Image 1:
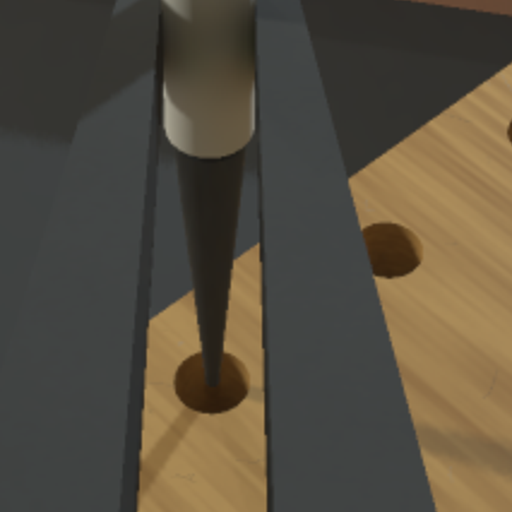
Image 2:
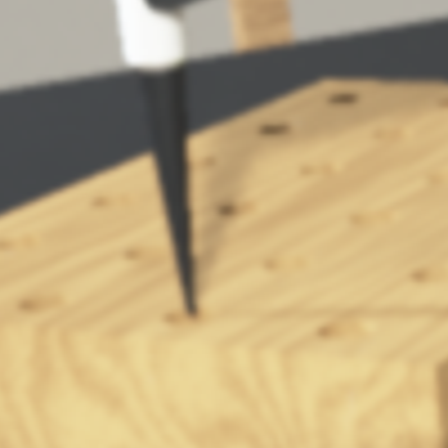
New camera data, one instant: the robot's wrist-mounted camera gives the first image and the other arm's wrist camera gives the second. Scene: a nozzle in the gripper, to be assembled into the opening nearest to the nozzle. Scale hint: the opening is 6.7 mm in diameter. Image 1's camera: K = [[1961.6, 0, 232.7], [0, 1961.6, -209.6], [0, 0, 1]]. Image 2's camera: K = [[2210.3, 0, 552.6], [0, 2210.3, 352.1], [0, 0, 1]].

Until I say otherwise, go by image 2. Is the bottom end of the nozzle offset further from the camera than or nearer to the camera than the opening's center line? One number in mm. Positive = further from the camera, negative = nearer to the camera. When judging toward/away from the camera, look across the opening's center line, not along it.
0

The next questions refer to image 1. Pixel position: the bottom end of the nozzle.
(212, 381)

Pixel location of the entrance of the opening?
(212, 381)

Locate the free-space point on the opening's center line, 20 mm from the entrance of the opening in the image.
(210, 226)

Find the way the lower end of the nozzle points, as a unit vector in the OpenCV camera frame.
[0.00, 0.81, 0.59]

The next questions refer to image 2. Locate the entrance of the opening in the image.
(191, 315)

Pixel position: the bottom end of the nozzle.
(191, 314)

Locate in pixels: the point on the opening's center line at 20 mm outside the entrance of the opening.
(169, 154)

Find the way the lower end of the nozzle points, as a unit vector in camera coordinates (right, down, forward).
[0.07, 0.94, 0.32]

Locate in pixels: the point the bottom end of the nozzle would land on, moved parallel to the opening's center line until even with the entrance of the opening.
(191, 315)

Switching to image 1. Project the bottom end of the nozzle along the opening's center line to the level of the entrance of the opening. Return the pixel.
(212, 382)
